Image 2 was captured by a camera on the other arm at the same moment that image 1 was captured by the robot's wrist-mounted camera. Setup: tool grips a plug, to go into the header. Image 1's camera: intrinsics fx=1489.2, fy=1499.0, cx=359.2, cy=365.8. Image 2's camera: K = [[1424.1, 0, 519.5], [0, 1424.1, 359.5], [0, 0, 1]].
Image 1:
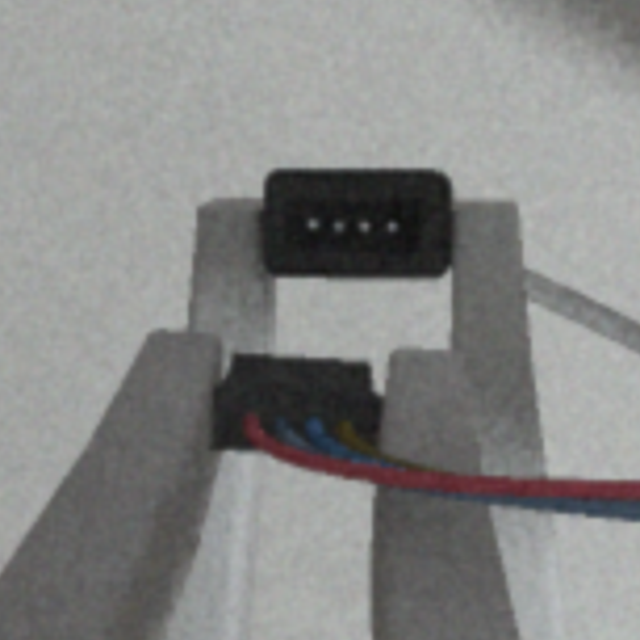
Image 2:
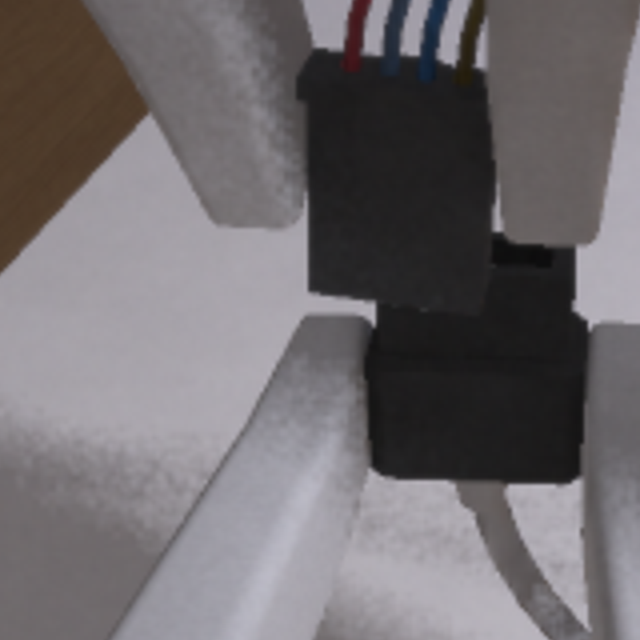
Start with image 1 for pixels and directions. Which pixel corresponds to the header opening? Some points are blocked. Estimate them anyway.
(351, 225)
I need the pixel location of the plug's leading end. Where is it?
(300, 380)
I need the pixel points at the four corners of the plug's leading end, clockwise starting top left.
(233, 351), (370, 360), (367, 409), (230, 401)
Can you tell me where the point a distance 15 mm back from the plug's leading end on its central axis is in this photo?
(298, 412)
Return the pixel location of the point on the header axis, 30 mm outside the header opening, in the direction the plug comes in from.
(328, 231)
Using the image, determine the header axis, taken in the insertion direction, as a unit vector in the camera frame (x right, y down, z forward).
[0.06, -0.11, 0.99]
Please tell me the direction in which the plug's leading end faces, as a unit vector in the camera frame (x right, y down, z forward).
[-0.02, -0.20, 0.98]
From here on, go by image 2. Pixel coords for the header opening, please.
(476, 252)
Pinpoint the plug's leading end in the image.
(399, 290)
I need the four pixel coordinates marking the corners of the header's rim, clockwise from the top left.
(404, 237), (554, 241), (552, 267), (396, 263)
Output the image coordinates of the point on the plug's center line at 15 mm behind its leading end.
(405, 136)
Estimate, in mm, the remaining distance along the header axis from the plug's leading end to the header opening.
4.4 mm
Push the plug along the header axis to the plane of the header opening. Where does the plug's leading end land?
(401, 333)
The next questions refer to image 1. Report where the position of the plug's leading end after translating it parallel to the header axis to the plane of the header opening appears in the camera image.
(304, 376)
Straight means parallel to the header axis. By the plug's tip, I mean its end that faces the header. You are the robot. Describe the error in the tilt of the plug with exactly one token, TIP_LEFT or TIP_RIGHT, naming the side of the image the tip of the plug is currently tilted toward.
TIP_LEFT
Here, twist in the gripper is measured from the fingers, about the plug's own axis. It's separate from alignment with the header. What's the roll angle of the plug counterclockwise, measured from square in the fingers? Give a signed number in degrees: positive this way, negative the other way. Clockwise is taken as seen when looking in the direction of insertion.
-0.2
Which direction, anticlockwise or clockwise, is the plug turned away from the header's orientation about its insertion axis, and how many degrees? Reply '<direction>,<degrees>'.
clockwise,3.4
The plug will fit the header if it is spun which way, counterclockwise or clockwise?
counterclockwise
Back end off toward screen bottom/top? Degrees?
Toward screen bottom, 5.0°
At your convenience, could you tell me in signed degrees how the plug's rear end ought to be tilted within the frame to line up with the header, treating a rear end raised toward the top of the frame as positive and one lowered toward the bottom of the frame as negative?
+5.0°
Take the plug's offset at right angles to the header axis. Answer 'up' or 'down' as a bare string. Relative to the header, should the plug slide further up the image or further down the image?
up
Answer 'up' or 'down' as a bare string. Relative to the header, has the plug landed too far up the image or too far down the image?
down
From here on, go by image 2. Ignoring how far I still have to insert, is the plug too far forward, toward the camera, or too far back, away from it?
It's too far forward.
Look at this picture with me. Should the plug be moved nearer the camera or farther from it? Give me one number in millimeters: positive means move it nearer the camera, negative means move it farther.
-16.0 mm
